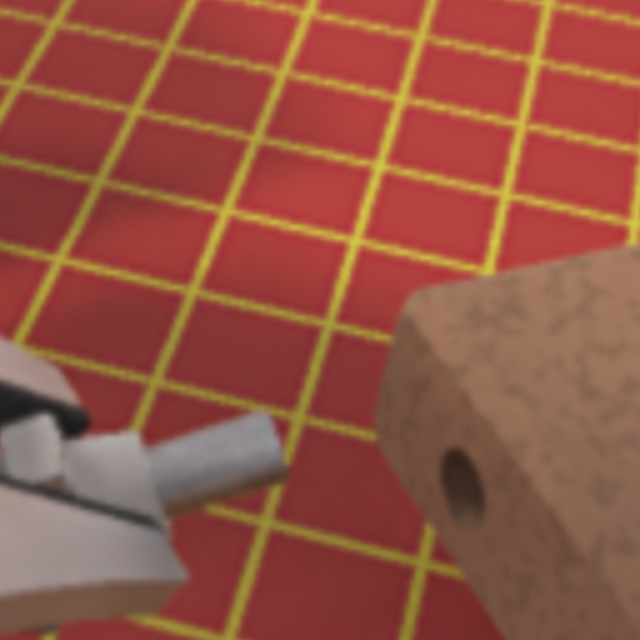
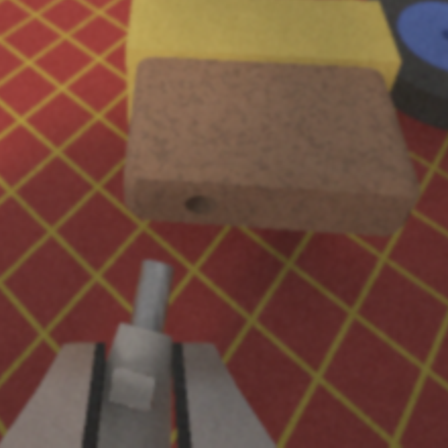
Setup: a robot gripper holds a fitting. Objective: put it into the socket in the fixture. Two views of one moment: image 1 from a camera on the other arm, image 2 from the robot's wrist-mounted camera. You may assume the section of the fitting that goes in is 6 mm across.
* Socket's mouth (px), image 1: (462, 489)
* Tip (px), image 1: (278, 444)
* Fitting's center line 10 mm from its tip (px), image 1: (158, 484)
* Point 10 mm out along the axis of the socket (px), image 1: (349, 517)
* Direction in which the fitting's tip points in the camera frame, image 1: [0.95, -0.31, -0.03]
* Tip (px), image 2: (158, 264)
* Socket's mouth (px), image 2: (201, 205)
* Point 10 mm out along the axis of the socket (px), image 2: (201, 256)
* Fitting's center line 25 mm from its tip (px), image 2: (125, 439)
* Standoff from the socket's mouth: 12.6 mm
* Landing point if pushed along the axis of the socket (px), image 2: (162, 199)
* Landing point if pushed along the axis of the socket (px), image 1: (418, 411)
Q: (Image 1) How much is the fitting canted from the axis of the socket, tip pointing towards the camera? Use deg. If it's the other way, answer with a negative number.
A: 20
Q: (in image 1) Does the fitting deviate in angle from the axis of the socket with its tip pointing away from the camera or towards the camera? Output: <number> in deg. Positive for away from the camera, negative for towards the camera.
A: -20
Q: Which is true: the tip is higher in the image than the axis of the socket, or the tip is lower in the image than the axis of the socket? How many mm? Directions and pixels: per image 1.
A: Higher, 6.8 mm
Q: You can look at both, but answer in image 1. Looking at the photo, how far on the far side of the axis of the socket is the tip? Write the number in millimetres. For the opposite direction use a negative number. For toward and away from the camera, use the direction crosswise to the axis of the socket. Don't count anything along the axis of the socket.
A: 4.1
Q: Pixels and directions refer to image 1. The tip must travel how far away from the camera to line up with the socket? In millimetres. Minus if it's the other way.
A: -4.1
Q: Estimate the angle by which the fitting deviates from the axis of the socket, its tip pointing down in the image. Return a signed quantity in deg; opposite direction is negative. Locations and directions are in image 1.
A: -5
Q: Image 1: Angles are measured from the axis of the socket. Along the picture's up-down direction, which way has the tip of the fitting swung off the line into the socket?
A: Upward
